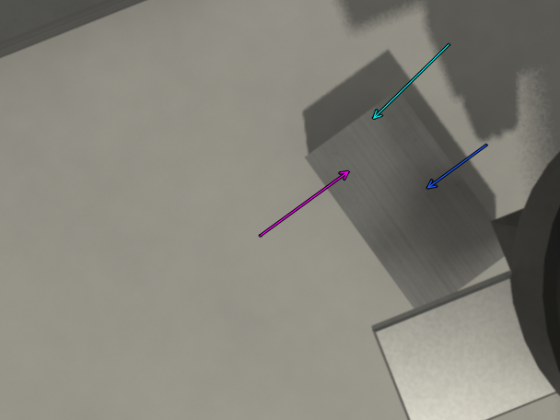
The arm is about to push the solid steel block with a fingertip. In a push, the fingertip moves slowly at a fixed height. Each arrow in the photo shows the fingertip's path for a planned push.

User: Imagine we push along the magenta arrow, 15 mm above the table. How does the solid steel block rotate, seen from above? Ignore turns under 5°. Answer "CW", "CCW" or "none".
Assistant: CW
